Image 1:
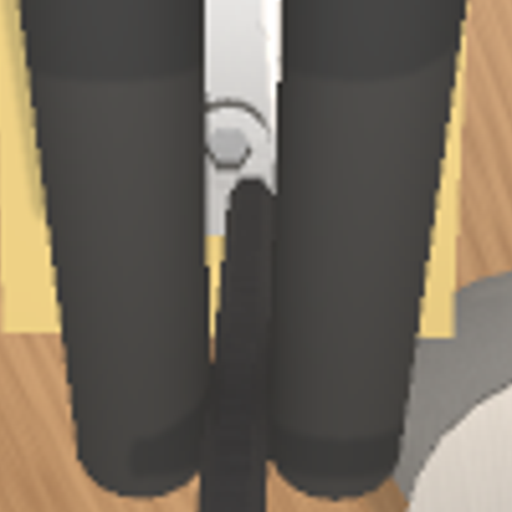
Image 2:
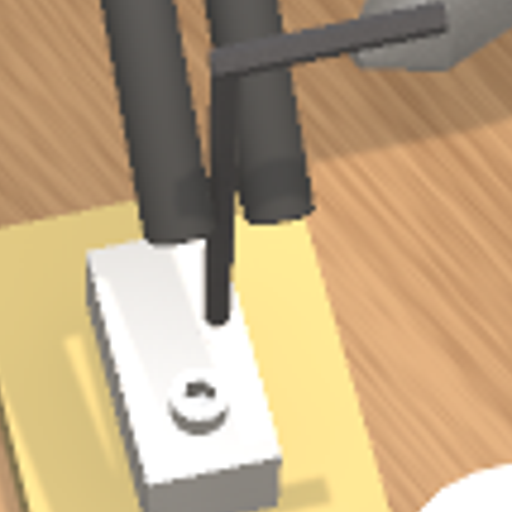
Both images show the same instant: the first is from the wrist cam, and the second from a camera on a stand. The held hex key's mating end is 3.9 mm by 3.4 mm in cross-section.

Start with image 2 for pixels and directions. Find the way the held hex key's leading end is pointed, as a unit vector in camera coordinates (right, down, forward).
[-0.01, 0.43, 0.90]
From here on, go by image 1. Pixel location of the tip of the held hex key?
(251, 195)
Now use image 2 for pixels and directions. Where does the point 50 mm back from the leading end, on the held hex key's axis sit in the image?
(223, 156)
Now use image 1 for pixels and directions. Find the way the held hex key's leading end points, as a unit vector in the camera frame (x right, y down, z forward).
[0.02, -0.40, 0.92]
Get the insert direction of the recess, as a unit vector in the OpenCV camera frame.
[0.00, -0.33, 0.94]
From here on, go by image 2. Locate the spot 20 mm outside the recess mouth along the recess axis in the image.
(201, 326)
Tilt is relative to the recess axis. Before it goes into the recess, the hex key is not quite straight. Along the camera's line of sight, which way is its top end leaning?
Toward the camera
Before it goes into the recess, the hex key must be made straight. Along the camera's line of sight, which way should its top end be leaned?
Away from the camera
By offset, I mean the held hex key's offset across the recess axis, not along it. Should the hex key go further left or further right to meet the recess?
left
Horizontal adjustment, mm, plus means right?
-1.9 mm
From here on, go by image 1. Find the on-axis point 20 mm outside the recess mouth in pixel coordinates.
(226, 196)
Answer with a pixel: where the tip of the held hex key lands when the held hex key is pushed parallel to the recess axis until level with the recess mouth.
(250, 145)
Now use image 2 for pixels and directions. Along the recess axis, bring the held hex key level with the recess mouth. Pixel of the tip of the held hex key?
(213, 388)
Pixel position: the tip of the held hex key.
(216, 316)
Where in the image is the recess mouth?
(199, 393)
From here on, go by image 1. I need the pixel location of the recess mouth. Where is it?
(228, 149)
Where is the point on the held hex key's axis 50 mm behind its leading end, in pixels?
(236, 435)
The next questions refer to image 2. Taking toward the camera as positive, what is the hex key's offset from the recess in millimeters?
-0.9 mm
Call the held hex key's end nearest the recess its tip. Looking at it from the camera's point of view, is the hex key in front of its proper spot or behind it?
behind
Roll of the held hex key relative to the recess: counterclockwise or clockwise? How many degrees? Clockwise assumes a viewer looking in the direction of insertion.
Can't tell exactly from this view: somewhere between 26.0 degrees clockwise and 4.0 degrees counterclockwise. A closer look or another angle would help.
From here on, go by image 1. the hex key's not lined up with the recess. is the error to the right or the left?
to the right
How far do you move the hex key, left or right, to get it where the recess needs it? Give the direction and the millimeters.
2.1 mm left
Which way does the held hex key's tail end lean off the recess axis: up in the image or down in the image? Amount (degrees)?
down, 4.1 degrees
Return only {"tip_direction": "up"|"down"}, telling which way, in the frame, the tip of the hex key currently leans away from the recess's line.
{"tip_direction": "up"}
